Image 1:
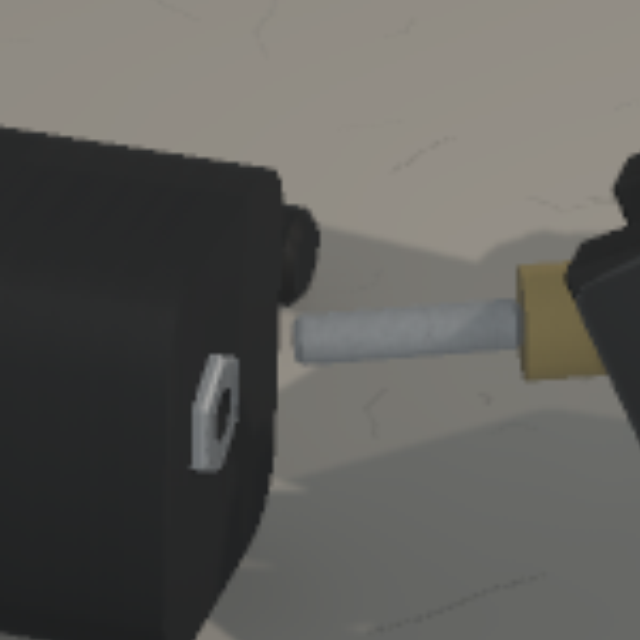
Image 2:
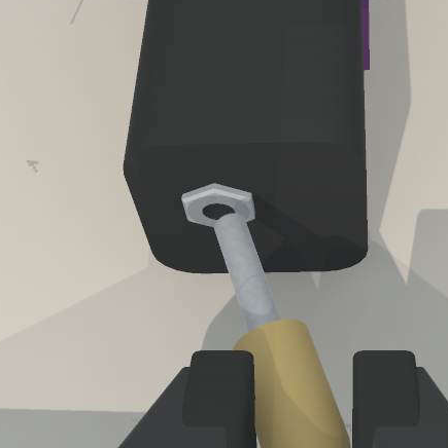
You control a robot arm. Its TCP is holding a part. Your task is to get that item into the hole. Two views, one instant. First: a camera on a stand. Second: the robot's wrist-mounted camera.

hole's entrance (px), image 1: (222, 414)
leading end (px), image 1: (293, 341)
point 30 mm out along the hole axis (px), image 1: (590, 477)
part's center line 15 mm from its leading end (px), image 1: (483, 326)
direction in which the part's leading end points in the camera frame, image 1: [-1.00, 0.07, 0.02]
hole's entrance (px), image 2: (218, 211)
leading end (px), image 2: (228, 220)
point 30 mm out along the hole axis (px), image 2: (200, 439)
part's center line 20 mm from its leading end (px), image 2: (275, 358)
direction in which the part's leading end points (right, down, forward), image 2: [-0.33, -0.67, 0.66]
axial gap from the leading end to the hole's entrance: 4.9 mm
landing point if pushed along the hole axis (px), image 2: (230, 186)
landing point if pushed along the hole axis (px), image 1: (233, 331)
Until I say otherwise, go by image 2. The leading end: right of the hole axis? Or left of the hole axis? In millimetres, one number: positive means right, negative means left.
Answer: 1.3
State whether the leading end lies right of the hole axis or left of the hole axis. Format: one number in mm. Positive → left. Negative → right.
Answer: -1.3
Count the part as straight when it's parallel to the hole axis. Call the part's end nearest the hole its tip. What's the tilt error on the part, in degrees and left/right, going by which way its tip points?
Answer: 18.7° left
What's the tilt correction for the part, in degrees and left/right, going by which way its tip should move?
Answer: 18.7° right
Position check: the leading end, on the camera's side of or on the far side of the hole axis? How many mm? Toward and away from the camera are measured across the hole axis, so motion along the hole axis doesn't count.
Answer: camera's side, 6.5 mm
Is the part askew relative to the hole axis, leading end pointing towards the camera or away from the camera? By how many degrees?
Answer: away, 8.0°
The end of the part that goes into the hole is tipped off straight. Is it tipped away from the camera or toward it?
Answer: away
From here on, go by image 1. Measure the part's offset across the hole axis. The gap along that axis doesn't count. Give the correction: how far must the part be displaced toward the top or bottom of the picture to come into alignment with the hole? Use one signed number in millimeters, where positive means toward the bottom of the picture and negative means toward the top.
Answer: +6.6 mm
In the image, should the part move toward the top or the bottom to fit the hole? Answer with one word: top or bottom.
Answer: bottom
